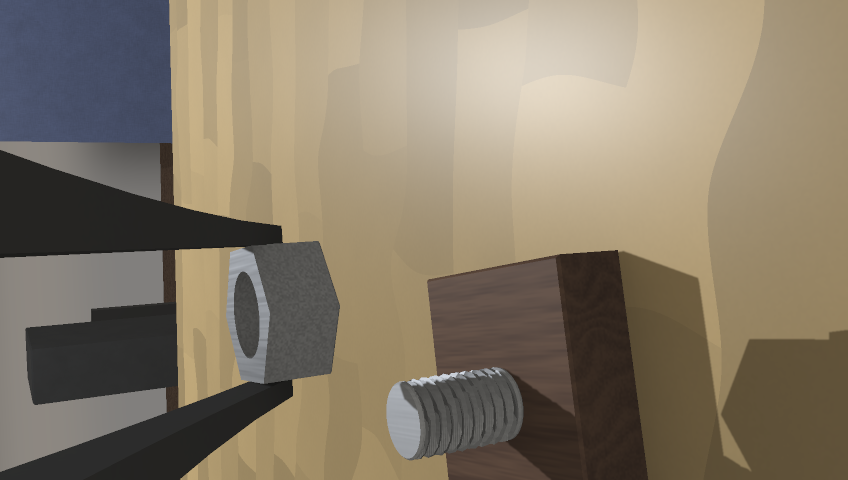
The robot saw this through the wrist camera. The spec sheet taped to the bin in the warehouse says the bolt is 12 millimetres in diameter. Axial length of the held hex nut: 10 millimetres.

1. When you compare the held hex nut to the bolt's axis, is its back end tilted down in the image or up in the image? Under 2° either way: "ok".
ok
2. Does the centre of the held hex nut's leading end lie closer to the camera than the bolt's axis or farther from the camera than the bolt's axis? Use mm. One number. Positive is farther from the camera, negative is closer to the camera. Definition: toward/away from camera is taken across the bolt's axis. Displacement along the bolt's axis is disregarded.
+5
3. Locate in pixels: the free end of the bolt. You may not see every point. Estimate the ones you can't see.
(402, 421)
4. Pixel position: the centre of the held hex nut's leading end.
(312, 307)
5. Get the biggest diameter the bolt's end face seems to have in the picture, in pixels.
79 px
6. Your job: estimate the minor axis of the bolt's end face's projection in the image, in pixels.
34 px
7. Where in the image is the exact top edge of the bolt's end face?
(397, 382)
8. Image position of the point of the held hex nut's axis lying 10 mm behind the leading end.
(247, 314)
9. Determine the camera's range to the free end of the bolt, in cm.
12.1 cm
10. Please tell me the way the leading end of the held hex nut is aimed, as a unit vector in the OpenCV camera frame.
[0.87, -0.06, 0.49]
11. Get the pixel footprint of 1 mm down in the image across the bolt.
6.9
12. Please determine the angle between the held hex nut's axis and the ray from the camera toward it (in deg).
69.3°
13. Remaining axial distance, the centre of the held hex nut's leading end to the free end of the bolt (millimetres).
10 mm
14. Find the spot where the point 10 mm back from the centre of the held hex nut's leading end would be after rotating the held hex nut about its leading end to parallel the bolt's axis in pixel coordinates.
(247, 314)
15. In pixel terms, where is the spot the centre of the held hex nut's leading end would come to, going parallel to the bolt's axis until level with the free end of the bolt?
(374, 301)
